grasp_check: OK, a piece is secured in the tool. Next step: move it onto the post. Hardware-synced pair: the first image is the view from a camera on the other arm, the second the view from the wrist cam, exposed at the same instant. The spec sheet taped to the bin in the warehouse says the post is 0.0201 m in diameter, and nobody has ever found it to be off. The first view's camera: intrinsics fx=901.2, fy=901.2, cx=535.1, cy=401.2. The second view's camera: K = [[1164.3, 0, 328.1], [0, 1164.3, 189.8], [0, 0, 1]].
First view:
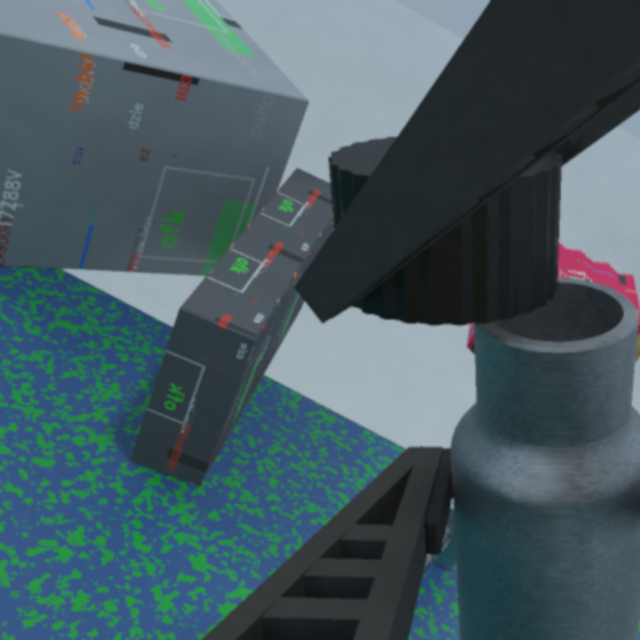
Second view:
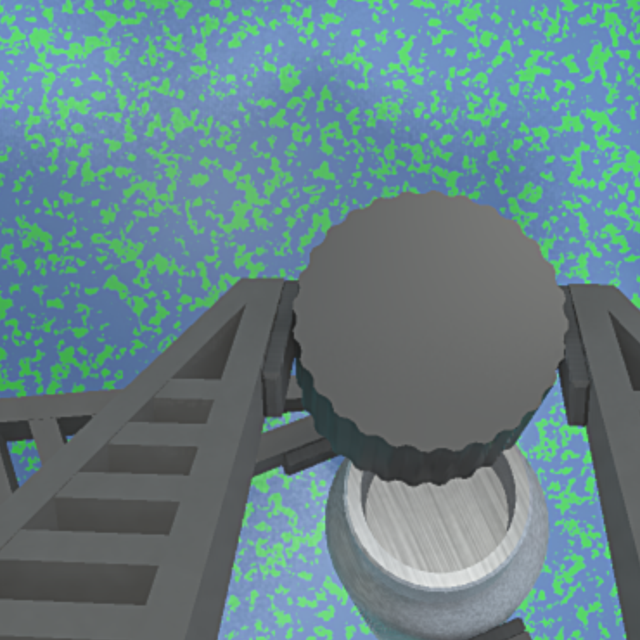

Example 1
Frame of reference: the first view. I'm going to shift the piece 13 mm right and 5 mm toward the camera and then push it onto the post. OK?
Not yet. Tilt the piece's rear end 5° toward the camera, pivoting on its leading end. Then make that move, and push it straight on.
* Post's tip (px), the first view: [555, 310]
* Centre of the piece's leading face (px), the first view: [449, 285]
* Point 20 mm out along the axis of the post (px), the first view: [559, 145]
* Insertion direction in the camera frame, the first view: [-0.01, 0.85, 0.53]
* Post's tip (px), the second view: [437, 492]
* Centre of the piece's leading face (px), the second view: [417, 363]
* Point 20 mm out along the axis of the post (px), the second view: [439, 453]
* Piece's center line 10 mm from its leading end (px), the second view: [425, 333]
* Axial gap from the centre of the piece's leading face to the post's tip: 1 mm
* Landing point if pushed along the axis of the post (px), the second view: [417, 366]
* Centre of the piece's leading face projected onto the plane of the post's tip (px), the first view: [449, 294]
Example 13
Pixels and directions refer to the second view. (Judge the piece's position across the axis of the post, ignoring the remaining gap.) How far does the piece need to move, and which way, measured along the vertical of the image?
14 mm toward the bottom
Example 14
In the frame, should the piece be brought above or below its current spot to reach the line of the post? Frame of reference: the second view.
Below
